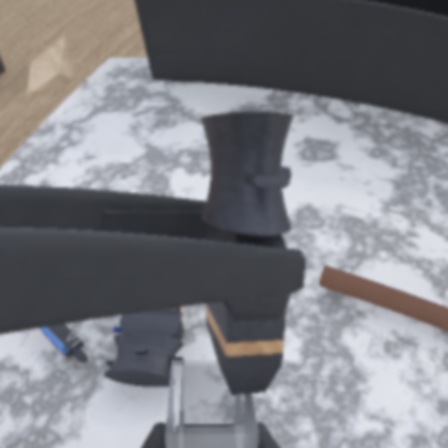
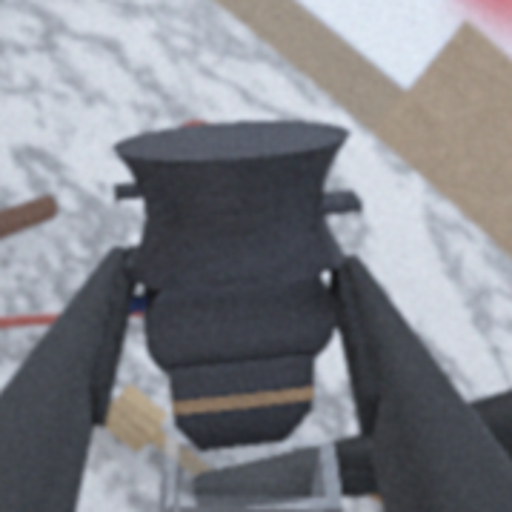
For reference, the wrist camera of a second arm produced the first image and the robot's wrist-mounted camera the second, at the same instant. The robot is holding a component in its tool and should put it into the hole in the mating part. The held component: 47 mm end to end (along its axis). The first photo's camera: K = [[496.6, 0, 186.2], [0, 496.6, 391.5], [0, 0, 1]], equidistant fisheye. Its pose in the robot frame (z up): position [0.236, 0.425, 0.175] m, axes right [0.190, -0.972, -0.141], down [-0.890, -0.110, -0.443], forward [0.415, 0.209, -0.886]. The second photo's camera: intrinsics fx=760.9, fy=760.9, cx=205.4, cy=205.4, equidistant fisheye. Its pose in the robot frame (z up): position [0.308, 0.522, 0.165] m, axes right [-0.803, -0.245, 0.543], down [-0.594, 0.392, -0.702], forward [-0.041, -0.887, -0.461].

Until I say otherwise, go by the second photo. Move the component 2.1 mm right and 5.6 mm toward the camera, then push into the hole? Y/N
No. Tilt the component's rear end 4° right, pivoting on its tip. Turn it 8° clockwise, as seen from its rear end. Then make that move, and slide it straight in.
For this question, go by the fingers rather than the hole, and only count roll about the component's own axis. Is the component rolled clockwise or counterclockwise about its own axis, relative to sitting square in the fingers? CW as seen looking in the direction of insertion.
counterclockwise
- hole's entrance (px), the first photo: [210, 392]
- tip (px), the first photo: [240, 378]
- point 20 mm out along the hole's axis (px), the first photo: [211, 292]
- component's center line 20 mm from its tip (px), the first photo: [243, 275]
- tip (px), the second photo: [239, 433]
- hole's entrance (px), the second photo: [250, 469]
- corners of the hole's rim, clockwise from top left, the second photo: [179, 442], [319, 446], [326, 497], [175, 493]
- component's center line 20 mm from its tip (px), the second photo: [237, 325]
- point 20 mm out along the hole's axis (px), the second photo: [259, 362]
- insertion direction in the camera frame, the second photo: [-0.03, 0.91, 0.41]
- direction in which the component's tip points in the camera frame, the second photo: [0.04, 0.91, 0.41]
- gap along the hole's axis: 2.1 mm
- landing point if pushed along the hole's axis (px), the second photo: [238, 444]
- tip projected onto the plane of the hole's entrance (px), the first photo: [240, 387]
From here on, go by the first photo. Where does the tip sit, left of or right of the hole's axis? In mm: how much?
5.6 mm right
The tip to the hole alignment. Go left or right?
left
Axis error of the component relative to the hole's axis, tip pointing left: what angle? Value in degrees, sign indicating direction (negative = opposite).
0
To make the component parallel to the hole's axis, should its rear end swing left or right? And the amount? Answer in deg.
0°
